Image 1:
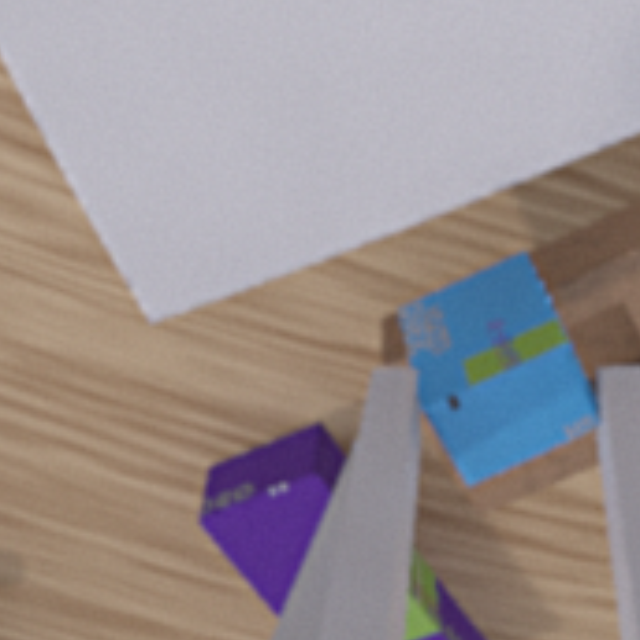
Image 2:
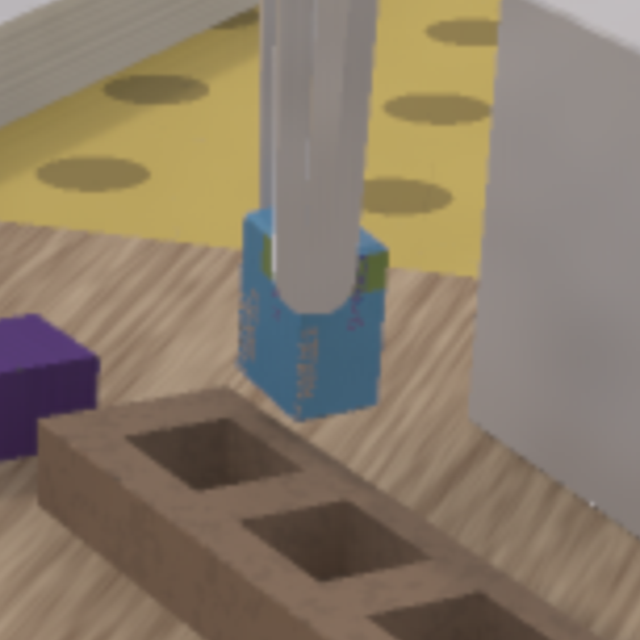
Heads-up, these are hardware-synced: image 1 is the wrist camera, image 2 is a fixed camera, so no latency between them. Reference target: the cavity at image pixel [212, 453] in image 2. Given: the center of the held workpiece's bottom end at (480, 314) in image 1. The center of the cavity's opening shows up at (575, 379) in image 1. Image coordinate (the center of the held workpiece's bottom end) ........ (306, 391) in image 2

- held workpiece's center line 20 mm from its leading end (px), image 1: (512, 404)
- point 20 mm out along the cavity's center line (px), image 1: (599, 469)
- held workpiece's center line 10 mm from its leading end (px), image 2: (310, 321)
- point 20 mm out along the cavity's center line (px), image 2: (218, 305)
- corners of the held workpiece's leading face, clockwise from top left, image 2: (244, 374), (315, 359), (369, 408), (296, 423)
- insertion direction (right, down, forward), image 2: [0.01, 0.85, 0.52]
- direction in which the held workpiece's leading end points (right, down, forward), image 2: [0.01, 0.79, 0.61]
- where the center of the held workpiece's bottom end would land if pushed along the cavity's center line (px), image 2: (304, 418)
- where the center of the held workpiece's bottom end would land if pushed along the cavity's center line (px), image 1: (478, 299)
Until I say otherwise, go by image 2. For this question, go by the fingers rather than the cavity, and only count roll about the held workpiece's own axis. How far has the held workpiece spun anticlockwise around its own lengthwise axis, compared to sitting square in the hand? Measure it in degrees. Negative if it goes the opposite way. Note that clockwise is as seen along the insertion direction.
23
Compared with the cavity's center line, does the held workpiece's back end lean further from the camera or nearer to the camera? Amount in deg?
nearer, 6°
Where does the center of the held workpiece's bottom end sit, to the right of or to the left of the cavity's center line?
right
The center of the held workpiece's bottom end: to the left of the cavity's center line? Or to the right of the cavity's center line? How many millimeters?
right, 11.8 mm
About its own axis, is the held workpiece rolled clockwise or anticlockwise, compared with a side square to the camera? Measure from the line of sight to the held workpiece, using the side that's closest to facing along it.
anticlockwise
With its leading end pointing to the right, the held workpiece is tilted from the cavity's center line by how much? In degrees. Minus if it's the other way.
0
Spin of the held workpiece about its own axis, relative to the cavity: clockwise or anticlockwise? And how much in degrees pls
clockwise, 2°
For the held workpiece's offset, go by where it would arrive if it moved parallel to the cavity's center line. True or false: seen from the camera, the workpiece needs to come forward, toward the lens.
True
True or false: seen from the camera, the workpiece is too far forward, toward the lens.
False
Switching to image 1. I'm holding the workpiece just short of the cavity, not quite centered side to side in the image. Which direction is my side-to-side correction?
Rightward.
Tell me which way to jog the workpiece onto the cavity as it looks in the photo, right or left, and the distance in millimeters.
Right, 10.1 millimeters
